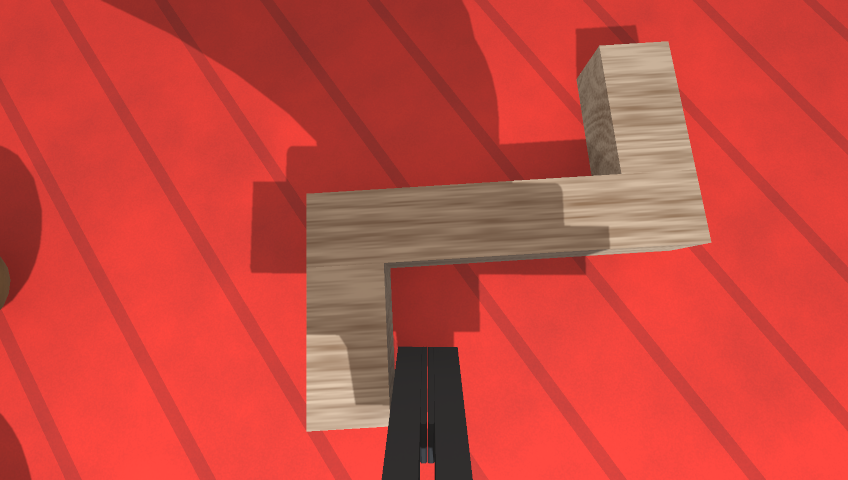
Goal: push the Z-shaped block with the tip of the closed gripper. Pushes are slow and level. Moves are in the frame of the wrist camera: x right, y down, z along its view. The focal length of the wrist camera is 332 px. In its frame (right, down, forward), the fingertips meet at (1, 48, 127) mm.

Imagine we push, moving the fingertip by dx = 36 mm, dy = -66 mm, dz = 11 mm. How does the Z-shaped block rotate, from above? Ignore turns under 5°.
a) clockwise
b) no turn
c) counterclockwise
b
